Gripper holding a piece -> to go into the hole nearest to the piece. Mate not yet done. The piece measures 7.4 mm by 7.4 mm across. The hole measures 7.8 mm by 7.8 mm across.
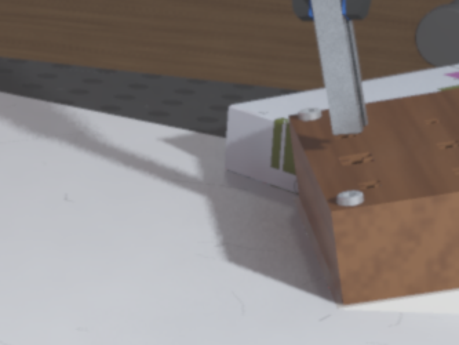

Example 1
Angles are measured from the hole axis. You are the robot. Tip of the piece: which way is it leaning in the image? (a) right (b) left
a
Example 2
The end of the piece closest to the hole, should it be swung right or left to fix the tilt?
It should be swung left.
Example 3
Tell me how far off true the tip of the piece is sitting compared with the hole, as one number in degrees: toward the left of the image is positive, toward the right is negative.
-2°
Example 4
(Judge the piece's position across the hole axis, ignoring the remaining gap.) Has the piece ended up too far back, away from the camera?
Yes
